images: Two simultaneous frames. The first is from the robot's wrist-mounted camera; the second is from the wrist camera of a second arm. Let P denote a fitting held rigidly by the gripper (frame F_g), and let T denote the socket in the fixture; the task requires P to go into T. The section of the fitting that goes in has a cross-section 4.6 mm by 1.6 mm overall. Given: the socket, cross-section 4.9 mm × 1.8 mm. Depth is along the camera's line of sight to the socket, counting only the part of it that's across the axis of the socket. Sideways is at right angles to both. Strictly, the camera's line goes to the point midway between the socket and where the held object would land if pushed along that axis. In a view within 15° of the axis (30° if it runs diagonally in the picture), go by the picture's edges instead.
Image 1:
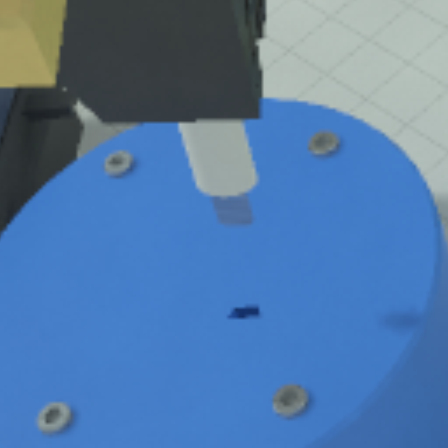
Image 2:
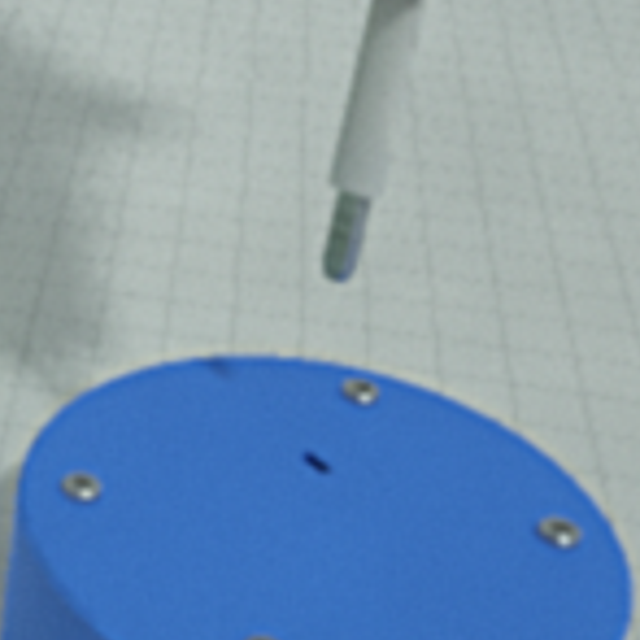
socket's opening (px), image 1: [244, 312]
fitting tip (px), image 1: [238, 222]
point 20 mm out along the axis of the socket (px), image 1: [204, 222]
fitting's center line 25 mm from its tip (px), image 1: [211, 125]
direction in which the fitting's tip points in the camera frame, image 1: [0.01, 0.57, 0.82]
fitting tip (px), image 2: [333, 280]
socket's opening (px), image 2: [315, 462]
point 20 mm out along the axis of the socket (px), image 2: [345, 328]
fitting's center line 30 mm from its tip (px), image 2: [390, 35]
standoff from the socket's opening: 22.7 mm
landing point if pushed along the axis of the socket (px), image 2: [300, 431]
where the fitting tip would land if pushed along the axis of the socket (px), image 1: [283, 326]
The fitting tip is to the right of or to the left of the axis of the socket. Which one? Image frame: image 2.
left
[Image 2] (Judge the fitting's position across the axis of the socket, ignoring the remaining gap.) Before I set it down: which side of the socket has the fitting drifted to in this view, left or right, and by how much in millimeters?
Left, 2.6 millimeters
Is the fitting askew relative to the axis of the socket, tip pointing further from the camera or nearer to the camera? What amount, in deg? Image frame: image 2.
nearer, 16°
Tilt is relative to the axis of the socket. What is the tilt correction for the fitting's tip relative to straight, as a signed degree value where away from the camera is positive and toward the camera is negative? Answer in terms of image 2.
+16°
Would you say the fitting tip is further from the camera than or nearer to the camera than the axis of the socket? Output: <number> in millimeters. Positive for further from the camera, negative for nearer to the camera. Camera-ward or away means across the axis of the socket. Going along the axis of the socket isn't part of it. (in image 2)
6.1
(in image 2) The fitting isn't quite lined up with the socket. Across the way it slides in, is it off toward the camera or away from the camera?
away
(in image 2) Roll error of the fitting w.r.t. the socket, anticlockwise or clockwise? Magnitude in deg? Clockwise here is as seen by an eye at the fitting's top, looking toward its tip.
Hard to tell from this view: somewhere between 26° clockwise and 7° anticlockwise. A closer look or another angle would help.
